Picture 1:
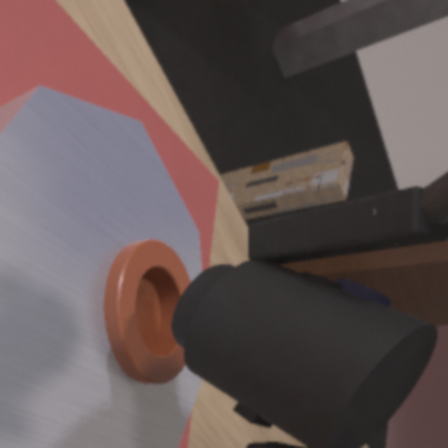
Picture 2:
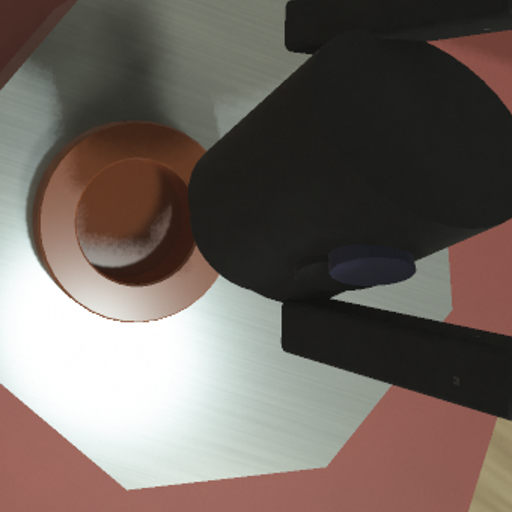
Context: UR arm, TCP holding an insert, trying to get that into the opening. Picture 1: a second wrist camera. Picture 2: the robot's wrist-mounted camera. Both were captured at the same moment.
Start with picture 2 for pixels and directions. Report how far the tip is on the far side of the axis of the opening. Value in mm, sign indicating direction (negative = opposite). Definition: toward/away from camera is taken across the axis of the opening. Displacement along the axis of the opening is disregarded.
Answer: 9.8

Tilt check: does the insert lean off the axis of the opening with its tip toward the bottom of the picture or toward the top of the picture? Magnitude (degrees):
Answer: 30° down

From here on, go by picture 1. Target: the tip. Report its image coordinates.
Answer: (203, 305)

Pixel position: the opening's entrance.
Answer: (161, 311)

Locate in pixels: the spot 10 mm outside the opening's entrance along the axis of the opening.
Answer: (204, 308)

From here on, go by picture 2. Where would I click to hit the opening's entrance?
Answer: (138, 222)

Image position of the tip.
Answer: (246, 233)

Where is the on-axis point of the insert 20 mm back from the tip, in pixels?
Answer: (341, 172)

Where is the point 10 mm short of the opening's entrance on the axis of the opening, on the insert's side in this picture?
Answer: (164, 230)

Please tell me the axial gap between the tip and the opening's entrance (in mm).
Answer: 14.8

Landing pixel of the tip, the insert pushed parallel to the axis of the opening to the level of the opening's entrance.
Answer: (197, 220)

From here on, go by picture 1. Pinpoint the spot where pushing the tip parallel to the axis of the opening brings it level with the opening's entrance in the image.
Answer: (136, 310)

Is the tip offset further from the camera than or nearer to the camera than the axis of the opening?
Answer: nearer

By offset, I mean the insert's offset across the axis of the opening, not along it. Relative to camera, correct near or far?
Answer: Far
